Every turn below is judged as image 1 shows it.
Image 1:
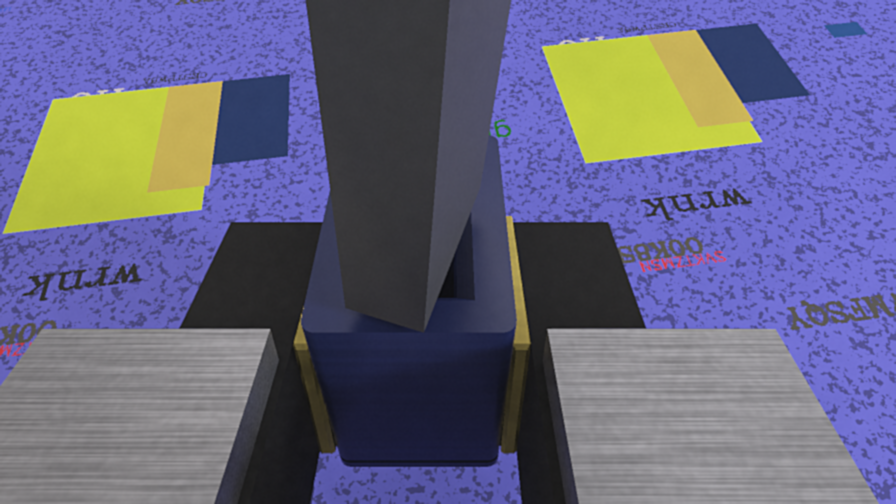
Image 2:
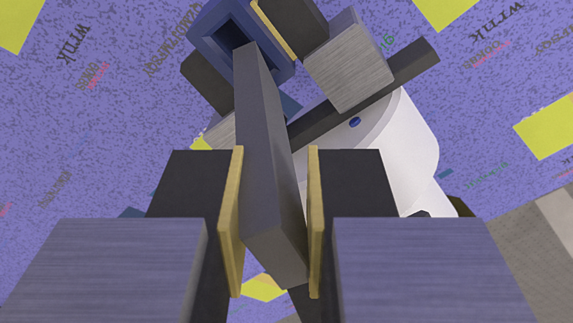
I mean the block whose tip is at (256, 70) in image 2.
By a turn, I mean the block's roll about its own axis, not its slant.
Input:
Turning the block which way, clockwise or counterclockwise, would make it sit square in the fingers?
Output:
Clockwise

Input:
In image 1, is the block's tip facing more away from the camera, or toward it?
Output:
Away
